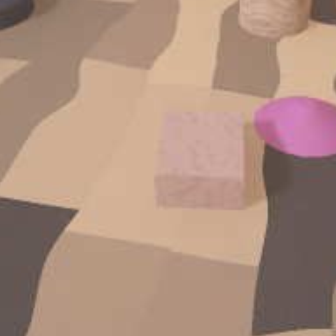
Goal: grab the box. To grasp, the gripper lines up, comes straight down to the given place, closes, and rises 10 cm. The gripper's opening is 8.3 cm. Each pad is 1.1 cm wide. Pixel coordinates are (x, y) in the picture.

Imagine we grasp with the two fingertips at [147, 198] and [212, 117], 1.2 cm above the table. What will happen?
It's held firmly, and lifts cleanly.
